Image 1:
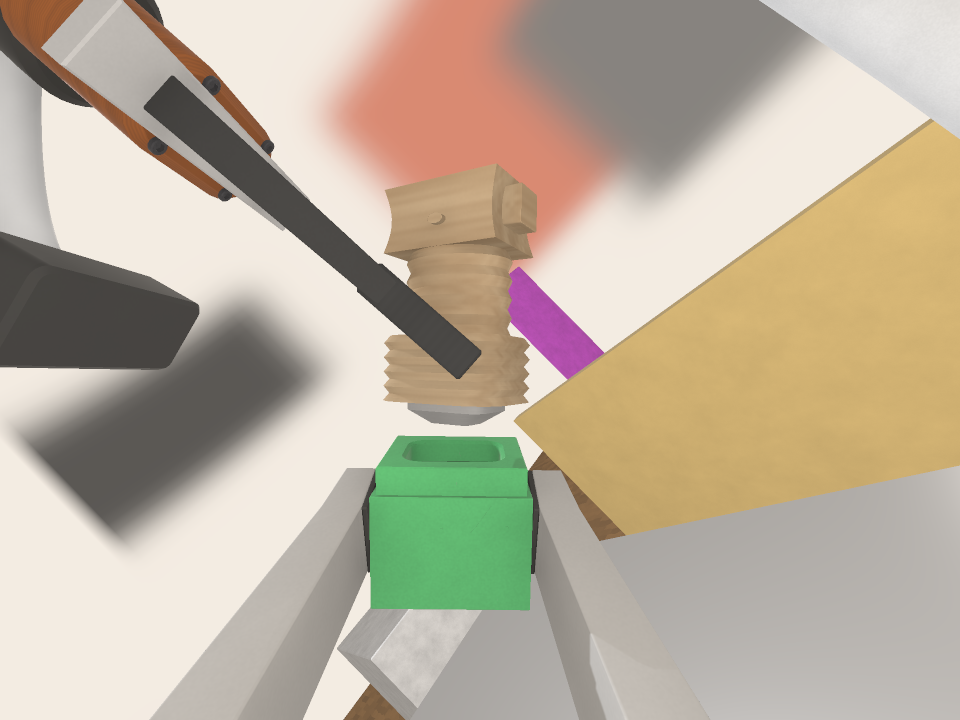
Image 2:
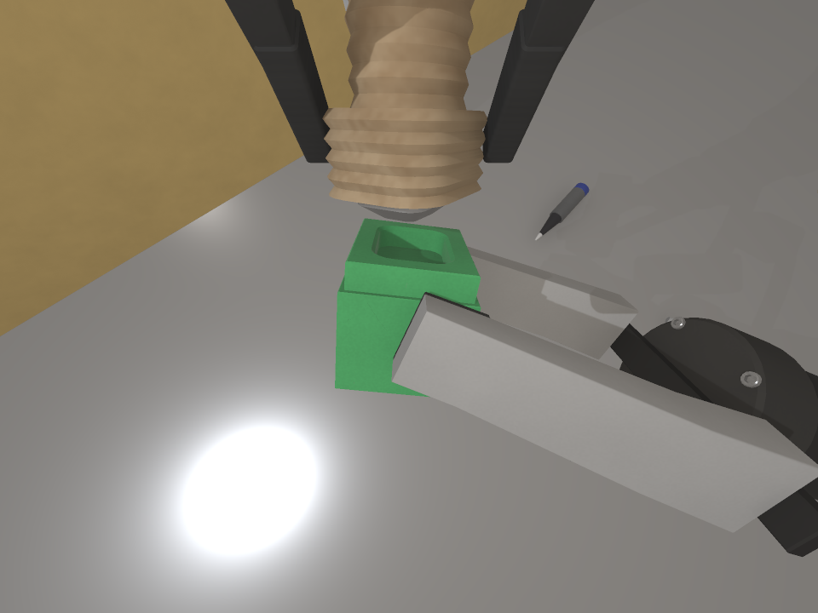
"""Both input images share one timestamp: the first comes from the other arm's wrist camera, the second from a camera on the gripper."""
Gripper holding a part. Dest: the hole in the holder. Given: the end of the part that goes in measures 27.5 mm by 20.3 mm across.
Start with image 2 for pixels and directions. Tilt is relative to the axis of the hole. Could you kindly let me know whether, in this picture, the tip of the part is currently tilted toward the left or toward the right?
The tip is tilted toward the right.

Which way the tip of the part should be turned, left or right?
It should be turned to the left.

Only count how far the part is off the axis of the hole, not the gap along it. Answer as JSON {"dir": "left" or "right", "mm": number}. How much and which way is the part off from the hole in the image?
{"dir": "left", "mm": 2.3}

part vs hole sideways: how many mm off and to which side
2.3 mm, left

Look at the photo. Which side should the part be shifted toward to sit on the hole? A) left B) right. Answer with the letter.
B
